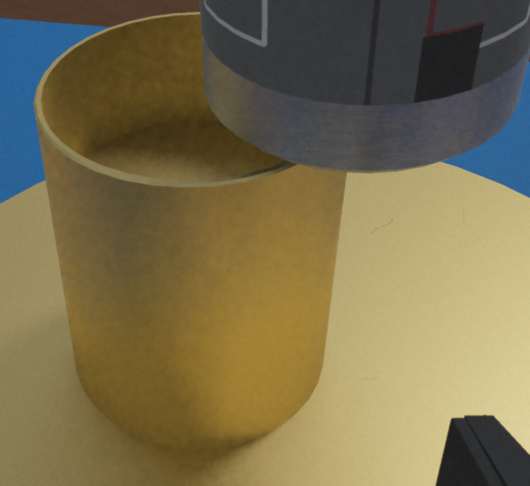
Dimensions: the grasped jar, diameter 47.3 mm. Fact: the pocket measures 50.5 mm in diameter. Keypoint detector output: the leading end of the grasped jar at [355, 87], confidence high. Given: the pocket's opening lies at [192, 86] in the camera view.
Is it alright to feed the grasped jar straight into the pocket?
No. Move the grasped jar 26 mm left and 4 mm farther from the camera. Then slide it straight in.
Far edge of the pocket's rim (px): [205, 14]
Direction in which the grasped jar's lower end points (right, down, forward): [0.09, 0.74, 0.67]
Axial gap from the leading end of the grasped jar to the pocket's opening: 3 mm
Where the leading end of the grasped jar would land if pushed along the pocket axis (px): [353, 104]
